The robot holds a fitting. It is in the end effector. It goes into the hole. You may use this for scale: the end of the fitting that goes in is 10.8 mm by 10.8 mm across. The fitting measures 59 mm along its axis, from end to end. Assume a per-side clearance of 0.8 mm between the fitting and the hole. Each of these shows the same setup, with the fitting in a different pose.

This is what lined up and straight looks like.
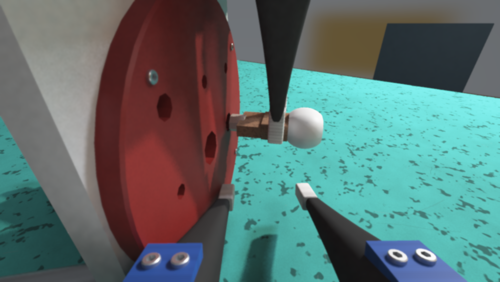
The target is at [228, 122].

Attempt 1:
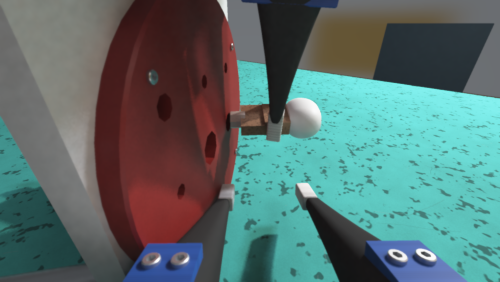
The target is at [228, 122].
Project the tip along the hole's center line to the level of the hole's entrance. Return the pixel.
[228, 119]

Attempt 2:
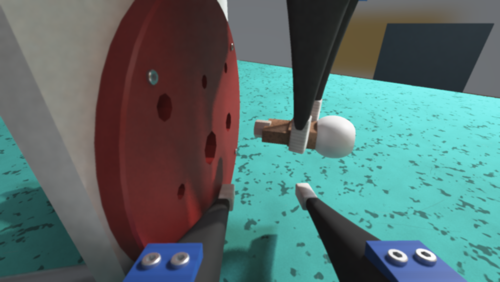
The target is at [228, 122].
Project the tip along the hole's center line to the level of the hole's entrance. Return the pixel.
[227, 126]

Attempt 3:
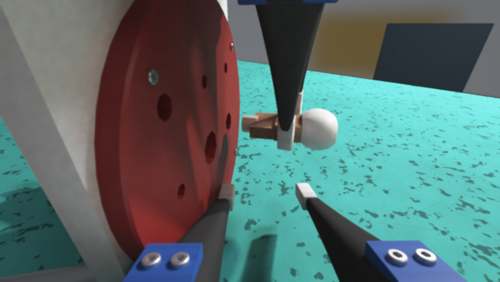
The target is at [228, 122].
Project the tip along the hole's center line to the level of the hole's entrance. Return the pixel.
[228, 122]

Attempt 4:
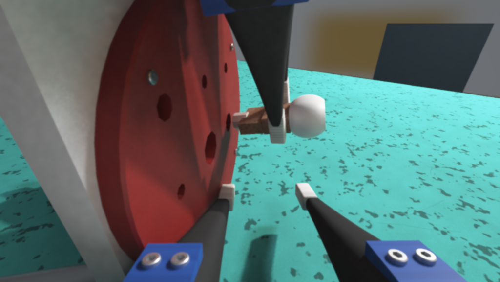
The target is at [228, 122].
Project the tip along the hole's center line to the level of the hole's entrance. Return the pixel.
[229, 120]

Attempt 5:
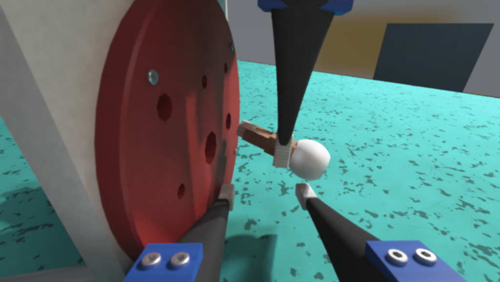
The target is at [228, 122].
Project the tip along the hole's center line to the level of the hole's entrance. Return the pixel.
[227, 126]

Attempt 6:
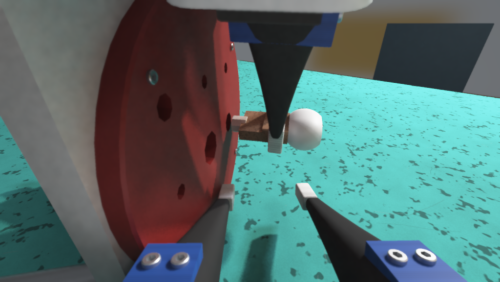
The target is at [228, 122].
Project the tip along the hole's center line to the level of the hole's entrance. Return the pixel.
[230, 123]

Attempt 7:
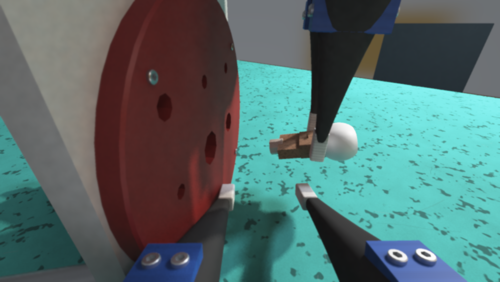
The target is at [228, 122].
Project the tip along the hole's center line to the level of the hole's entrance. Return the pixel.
[234, 143]
